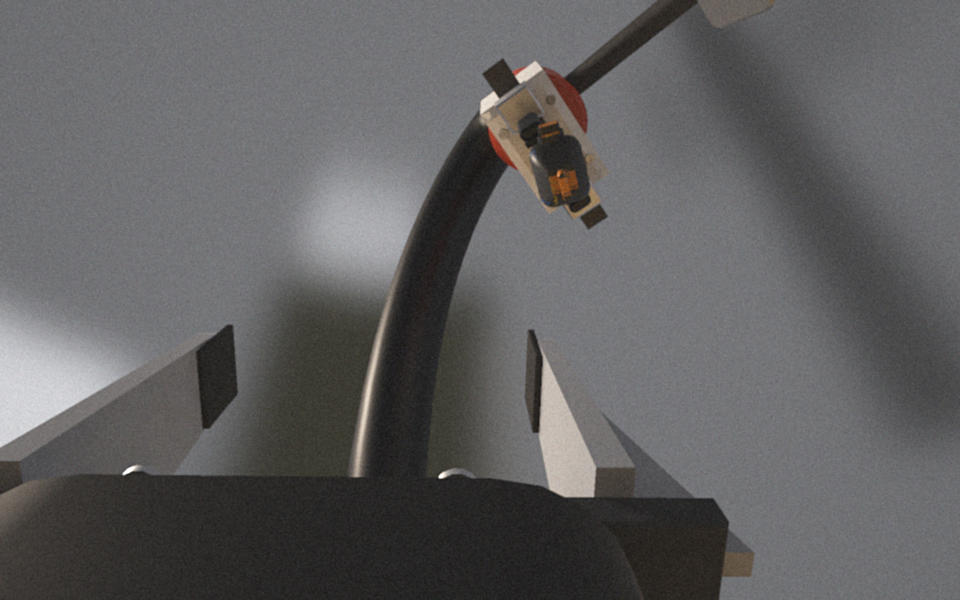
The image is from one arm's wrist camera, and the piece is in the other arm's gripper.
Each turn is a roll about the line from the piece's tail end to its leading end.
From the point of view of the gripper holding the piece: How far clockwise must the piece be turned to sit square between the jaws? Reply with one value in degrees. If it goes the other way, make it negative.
19
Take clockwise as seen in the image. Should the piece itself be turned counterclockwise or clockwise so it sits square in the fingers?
Counterclockwise
